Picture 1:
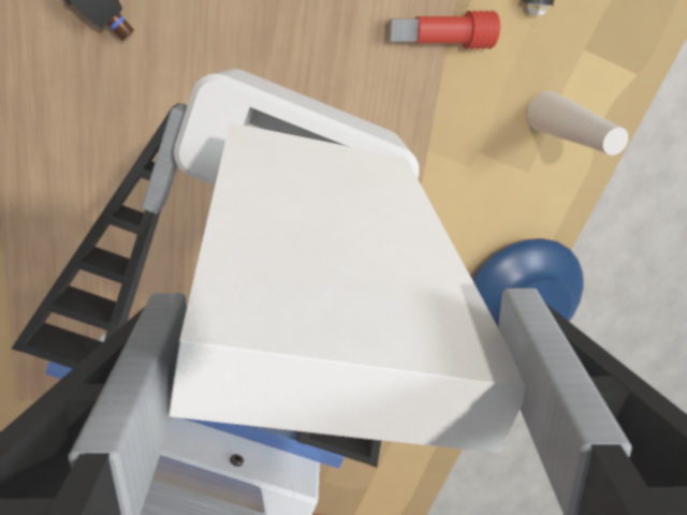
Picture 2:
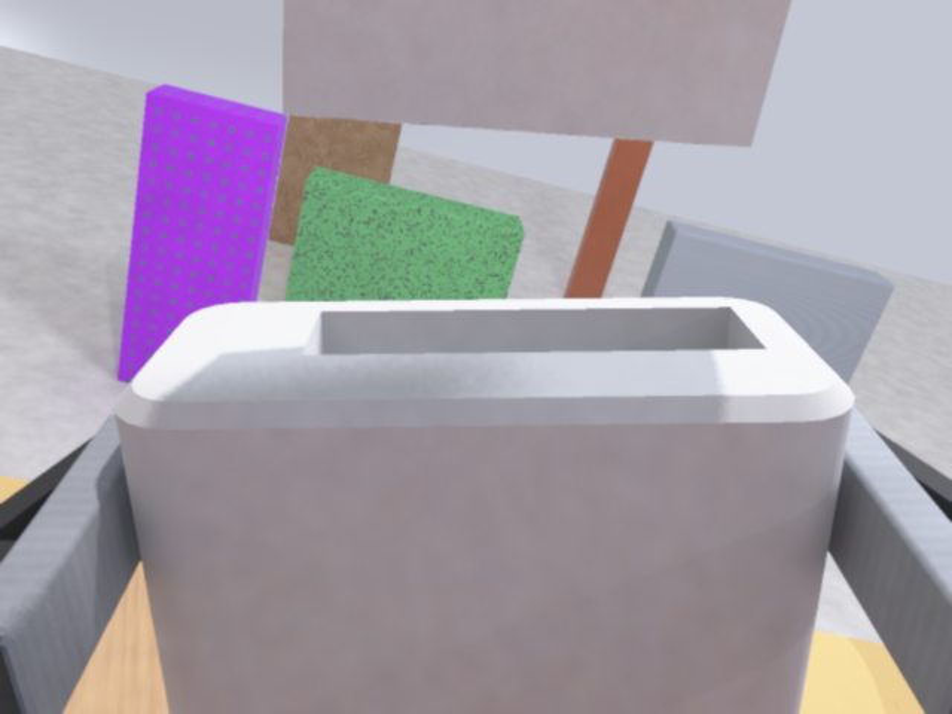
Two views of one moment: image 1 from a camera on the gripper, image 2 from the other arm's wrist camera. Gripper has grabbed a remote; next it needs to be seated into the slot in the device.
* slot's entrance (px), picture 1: (318, 158)
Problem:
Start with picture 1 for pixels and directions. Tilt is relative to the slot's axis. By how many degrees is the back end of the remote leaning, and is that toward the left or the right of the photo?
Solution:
4°, toward the right.
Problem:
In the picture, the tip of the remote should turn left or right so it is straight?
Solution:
right
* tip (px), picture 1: (315, 162)
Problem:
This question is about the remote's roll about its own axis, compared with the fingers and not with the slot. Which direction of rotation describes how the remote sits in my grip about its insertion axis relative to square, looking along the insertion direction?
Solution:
Clockwise
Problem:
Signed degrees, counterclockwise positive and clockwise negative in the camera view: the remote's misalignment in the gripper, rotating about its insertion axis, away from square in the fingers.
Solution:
-14°
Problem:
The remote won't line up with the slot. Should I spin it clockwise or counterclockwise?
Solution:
Spin it 9° clockwise.
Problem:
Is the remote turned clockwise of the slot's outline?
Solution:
No.
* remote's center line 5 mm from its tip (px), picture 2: (523, 65)
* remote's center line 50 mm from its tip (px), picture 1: (329, 250)
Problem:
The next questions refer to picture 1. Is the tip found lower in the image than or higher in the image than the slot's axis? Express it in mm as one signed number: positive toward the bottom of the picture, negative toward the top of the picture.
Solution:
-2.8
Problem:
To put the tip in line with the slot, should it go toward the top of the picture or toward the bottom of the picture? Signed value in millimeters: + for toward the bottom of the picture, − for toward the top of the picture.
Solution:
2.8
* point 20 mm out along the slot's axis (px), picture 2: (533, 143)
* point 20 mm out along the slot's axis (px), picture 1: (317, 171)
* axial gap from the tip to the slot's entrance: 22.5 mm
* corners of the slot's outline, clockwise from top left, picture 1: (249, 106), (401, 167), (383, 208), (234, 149)
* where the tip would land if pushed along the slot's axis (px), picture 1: (316, 149)
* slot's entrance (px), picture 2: (530, 329)
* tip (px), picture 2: (516, 115)
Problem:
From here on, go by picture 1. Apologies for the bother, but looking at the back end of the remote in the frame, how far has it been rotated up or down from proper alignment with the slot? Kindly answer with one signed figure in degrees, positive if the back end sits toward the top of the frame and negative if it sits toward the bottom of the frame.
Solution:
-10°
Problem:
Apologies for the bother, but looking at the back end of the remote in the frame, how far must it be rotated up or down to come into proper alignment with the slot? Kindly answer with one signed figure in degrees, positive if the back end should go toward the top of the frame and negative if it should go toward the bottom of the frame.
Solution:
+10°
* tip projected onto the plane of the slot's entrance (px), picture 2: (514, 322)
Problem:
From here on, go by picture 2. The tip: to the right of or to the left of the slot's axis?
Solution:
left
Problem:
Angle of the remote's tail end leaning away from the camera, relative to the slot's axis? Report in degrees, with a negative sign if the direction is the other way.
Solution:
-7
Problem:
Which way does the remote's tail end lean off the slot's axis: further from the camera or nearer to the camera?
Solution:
nearer
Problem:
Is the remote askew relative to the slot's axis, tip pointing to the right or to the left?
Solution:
left
